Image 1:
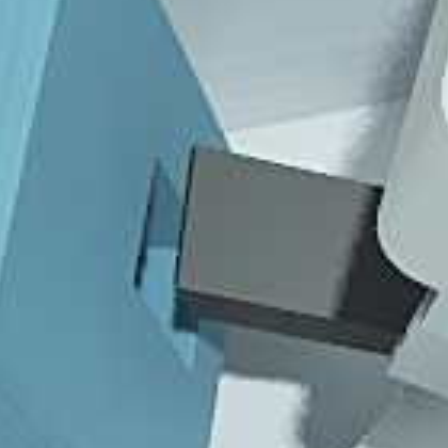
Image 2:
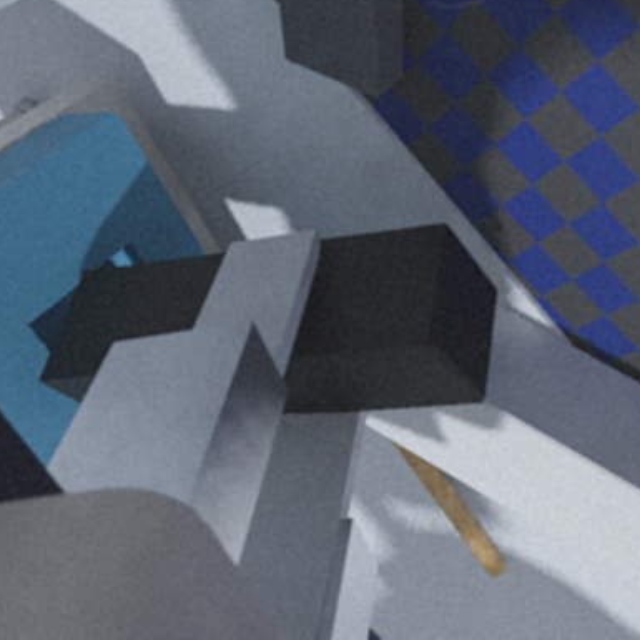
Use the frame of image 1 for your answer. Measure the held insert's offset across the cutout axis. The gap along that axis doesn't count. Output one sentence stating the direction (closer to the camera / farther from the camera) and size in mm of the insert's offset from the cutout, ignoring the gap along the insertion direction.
The insert is 4.9 mm closer to the camera.
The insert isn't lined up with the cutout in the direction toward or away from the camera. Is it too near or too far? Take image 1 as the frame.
Too near
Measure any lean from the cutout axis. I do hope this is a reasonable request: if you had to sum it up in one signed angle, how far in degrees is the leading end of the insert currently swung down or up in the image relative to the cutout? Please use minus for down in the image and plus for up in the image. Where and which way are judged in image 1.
+11°
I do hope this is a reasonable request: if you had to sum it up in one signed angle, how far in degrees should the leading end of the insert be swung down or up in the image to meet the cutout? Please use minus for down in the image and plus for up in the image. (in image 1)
-11°
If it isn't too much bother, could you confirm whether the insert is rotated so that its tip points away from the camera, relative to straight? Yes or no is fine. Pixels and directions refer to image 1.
No
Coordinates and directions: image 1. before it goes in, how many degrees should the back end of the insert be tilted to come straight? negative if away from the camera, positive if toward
+13°
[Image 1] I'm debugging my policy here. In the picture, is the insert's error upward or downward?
Upward
